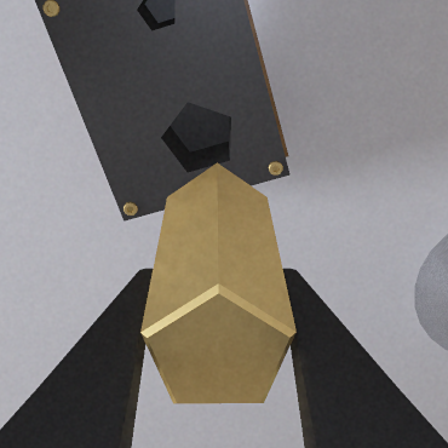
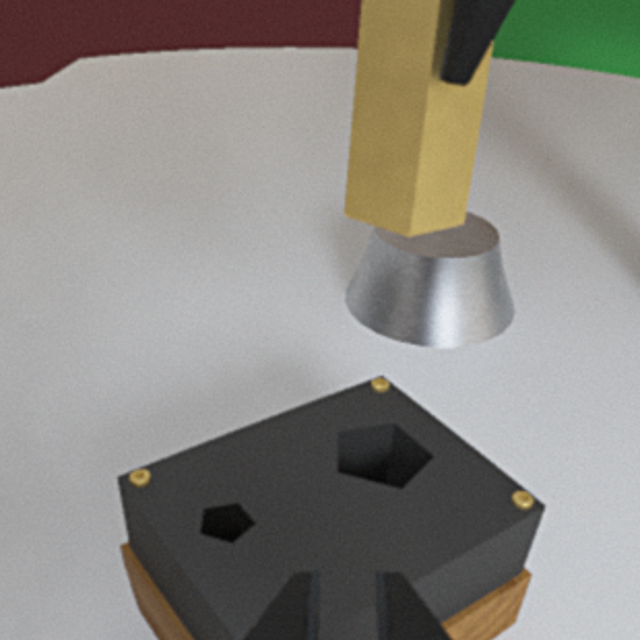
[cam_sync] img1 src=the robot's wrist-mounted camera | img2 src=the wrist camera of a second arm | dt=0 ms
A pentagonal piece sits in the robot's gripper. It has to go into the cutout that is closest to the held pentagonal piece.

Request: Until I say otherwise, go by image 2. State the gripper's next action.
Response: Turn the pentagonal piece 17 deg anticlockwise, as seen from its rear end. Shift the pentagonal piece 3.0 mm to the right and 6.9 mm nearer to the camera. Then slide it straight in.
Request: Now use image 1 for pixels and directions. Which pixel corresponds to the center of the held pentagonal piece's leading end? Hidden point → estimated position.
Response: (217, 210)
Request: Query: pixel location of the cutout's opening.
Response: (199, 138)
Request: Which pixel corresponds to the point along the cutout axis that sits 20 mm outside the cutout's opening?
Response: (198, 152)
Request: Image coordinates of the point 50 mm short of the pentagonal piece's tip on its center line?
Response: (218, 295)
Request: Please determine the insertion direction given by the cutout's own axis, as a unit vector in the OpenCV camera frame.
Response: [-0.01, -0.40, 0.92]
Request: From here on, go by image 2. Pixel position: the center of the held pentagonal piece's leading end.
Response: (402, 214)
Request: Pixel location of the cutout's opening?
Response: (381, 453)
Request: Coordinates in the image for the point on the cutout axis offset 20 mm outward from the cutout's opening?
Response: (388, 402)
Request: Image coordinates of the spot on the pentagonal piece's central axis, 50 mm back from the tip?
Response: (424, 30)
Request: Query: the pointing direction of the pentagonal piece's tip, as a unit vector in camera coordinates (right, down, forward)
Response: [-0.08, 0.73, 0.68]
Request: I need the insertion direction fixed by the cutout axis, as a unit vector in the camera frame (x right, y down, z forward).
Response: [-0.08, 0.73, 0.68]
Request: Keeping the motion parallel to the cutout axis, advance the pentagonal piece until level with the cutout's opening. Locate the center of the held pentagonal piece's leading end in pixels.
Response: (373, 438)
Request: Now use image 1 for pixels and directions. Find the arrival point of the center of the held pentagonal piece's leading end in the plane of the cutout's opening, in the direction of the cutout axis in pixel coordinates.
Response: (216, 139)
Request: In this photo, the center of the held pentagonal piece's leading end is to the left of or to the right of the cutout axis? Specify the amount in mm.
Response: right, 7.5 mm
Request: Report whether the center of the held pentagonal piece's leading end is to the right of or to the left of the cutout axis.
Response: right
